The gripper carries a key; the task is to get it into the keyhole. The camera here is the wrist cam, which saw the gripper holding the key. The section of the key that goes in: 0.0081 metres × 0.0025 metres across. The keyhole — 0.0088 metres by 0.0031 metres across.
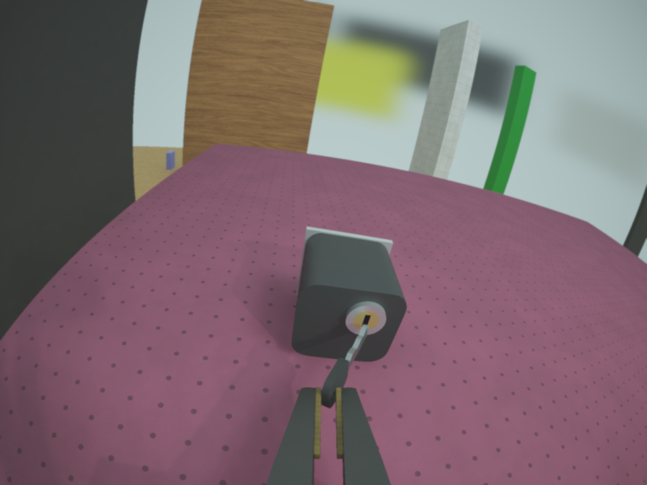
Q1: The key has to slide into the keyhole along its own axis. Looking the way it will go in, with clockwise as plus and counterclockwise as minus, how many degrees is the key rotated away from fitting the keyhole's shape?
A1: -10°
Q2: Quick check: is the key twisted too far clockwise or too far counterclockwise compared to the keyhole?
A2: counterclockwise
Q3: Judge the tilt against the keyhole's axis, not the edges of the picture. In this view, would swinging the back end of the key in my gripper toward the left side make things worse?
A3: Yes
